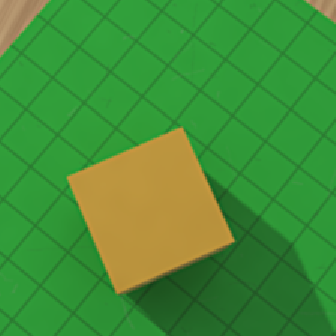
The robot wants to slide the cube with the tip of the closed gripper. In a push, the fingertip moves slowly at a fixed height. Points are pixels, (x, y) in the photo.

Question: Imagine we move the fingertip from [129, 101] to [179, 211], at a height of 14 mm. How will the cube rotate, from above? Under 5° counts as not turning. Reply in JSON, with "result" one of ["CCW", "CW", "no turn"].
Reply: {"result": "CW"}
